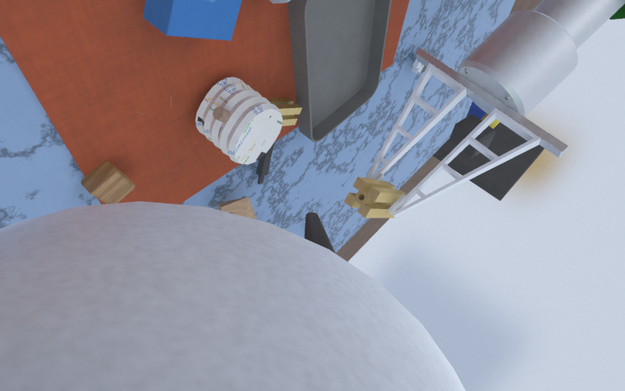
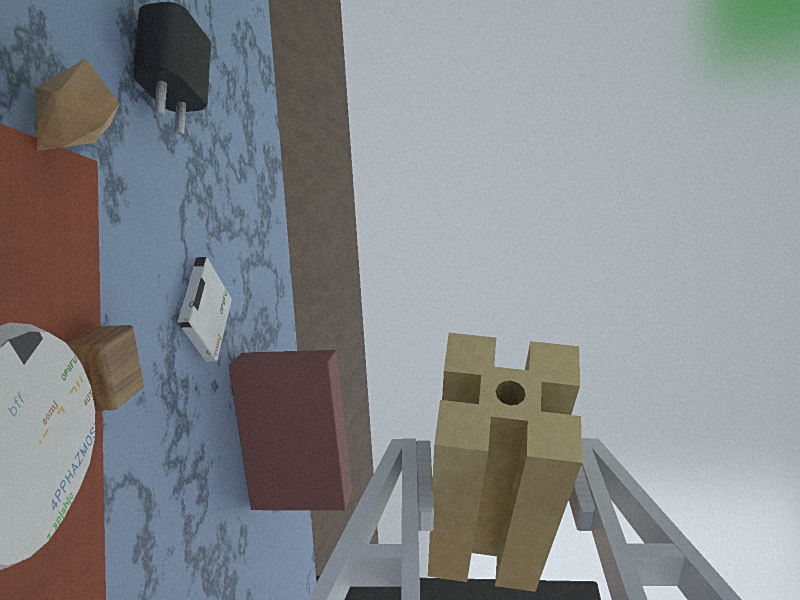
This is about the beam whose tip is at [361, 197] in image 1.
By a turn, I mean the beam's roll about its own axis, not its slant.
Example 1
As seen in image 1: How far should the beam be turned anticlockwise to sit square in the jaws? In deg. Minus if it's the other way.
-8

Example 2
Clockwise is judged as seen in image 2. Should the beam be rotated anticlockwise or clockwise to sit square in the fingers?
Anticlockwise
